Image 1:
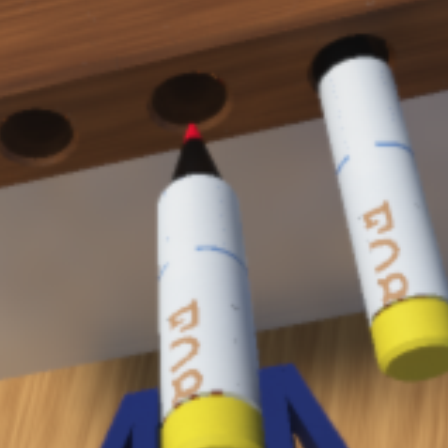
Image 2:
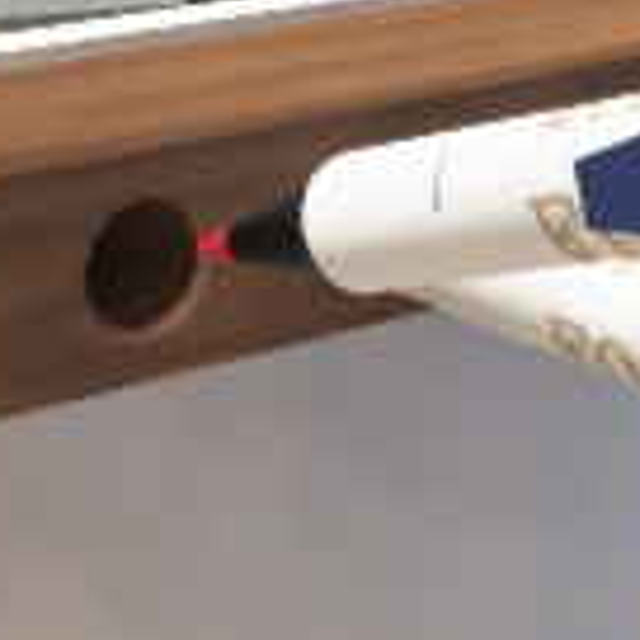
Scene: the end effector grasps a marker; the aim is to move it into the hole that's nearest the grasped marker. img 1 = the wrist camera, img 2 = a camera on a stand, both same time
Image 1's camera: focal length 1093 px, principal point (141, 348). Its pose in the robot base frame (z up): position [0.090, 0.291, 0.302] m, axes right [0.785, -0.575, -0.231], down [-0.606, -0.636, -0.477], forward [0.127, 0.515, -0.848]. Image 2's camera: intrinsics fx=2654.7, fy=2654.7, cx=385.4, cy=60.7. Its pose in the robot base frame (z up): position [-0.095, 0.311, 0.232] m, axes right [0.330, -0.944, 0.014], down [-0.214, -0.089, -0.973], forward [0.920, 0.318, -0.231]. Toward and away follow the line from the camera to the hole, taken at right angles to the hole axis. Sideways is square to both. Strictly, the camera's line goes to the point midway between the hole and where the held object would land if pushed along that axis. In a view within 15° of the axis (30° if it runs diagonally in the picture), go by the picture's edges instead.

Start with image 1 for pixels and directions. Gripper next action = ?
Tilt the marker's tail end 19° away from the viewer, pivoting on its leading end. Shift the marker 0.44 cm away from the viewer. Then push it straight in.
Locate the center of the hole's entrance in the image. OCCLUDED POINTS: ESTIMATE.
(190, 103)
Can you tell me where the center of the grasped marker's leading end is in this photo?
(192, 127)
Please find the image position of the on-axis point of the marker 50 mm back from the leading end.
(204, 295)
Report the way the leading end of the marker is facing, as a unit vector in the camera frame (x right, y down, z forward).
[0.00, -0.65, 0.76]
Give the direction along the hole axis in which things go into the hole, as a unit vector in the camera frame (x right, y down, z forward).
[-0.08, -0.86, 0.50]
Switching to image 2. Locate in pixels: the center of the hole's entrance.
(148, 266)
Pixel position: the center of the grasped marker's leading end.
(204, 248)
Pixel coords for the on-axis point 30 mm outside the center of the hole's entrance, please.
(321, 342)
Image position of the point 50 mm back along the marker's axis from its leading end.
(513, 197)
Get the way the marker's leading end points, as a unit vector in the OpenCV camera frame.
[-0.60, 0.15, 0.78]
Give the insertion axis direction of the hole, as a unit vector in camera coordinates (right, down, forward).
[-0.63, -0.19, 0.75]
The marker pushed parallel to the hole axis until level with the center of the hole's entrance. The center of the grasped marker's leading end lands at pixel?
(150, 226)
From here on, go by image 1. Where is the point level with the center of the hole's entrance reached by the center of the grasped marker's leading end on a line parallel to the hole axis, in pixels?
(187, 87)
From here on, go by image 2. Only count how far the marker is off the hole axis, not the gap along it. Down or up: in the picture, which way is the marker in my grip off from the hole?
up
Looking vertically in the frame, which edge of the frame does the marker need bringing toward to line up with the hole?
The bottom edge
